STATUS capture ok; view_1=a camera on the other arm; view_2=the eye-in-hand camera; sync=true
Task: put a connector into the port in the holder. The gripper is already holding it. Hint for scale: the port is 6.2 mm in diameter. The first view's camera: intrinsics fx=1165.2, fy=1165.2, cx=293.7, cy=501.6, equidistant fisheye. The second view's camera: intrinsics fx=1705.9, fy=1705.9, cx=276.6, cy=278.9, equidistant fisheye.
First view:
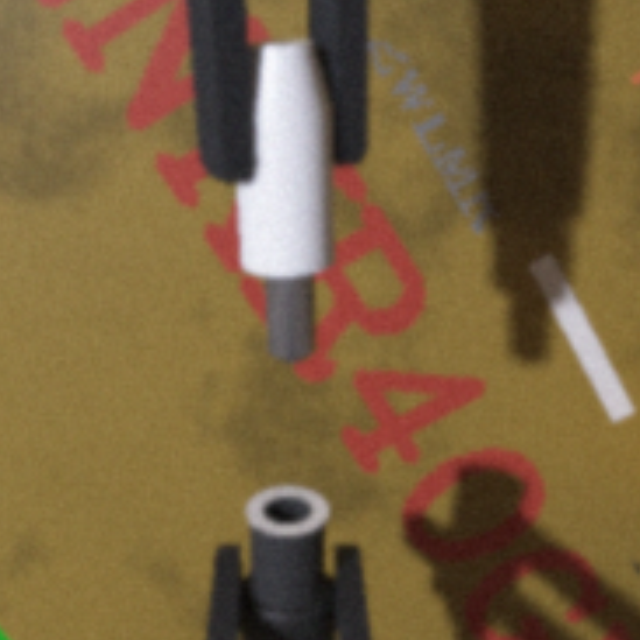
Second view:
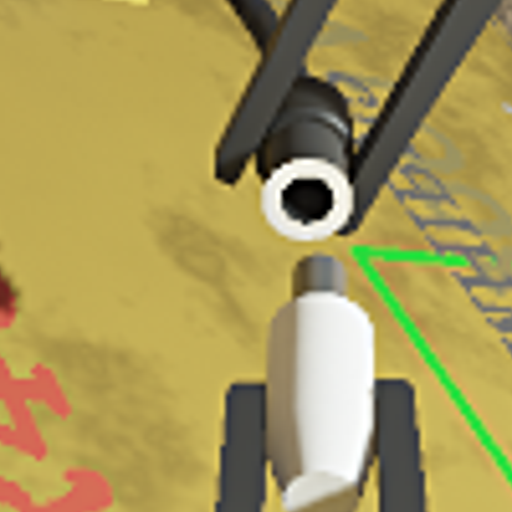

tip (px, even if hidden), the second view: (318, 271)
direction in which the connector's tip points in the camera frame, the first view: [0.04, 0.88, 0.48]
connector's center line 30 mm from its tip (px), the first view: (281, 87)
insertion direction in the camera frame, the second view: [-0.01, -0.47, 0.88]
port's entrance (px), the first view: (287, 510)

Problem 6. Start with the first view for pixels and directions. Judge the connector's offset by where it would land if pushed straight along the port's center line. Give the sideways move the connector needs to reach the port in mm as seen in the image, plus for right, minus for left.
-1 mm

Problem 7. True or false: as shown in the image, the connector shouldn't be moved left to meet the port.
False
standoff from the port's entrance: 23 mm

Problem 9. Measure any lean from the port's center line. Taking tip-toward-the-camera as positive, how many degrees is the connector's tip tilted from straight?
7 degrees

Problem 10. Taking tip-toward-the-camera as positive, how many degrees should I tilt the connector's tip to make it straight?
-7 degrees
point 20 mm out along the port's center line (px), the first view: (286, 368)

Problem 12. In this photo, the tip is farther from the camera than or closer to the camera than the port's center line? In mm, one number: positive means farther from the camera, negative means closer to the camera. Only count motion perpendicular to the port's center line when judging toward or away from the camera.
-3

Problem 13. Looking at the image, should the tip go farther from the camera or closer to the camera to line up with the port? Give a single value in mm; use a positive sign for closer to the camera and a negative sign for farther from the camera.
-3
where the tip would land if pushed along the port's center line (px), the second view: (312, 178)
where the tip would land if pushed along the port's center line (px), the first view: (293, 523)
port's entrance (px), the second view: (307, 199)
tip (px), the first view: (292, 356)
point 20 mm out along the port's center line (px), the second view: (312, 281)
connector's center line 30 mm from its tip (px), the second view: (321, 464)
